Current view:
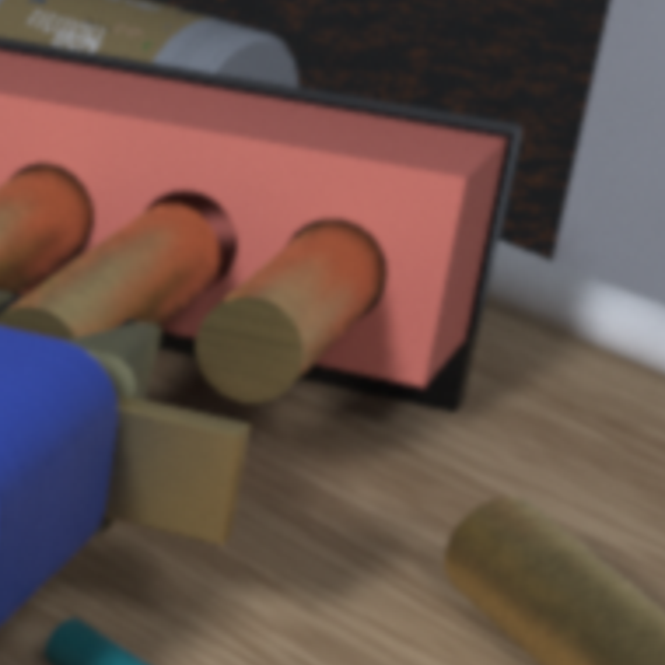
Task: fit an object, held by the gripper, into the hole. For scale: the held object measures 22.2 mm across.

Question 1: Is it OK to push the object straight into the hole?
Yes. It's lined up and straight, so push it straight in.
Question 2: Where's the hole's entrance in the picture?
[185, 242]
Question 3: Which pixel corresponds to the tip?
[171, 252]
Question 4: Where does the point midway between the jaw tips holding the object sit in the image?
[75, 319]
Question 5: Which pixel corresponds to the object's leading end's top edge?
[175, 204]
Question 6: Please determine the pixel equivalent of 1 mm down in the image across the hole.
4.3
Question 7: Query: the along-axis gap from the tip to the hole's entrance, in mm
9 mm
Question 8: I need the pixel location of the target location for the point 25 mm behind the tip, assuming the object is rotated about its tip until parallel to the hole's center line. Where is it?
[133, 281]
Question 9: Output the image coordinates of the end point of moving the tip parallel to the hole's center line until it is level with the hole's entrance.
[184, 242]
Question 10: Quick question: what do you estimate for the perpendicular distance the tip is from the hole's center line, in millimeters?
0 mm
